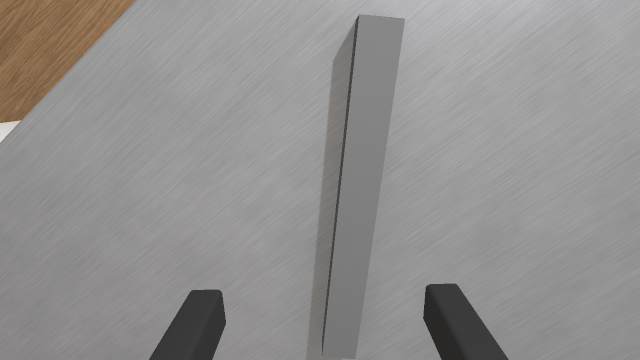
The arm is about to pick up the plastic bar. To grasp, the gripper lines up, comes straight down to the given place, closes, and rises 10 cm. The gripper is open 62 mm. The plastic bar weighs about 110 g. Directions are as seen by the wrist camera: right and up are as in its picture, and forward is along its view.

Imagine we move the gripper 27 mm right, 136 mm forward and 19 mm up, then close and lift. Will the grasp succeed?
Yes.

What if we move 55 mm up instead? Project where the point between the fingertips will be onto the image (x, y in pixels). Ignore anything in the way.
[324, 129]

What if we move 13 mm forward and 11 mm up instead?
[323, 258]
